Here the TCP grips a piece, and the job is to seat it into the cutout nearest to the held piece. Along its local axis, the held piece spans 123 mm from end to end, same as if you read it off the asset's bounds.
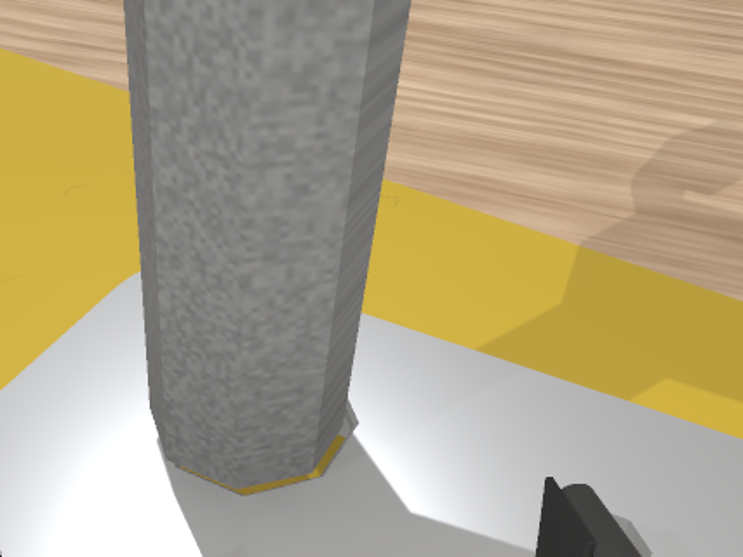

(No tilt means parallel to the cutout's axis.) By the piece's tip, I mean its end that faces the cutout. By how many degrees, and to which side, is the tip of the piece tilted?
7° to the left
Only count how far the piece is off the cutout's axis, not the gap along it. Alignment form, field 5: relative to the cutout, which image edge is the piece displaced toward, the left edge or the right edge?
Left edge
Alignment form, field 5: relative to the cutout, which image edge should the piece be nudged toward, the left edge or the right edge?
Right edge
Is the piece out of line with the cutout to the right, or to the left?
left
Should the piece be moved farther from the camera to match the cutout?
Yes
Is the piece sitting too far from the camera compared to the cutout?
No
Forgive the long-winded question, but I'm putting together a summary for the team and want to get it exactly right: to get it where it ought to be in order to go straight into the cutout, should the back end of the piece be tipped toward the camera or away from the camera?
Toward
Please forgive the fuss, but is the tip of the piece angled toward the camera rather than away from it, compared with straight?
Yes
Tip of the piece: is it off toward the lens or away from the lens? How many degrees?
Toward the lens, 3°
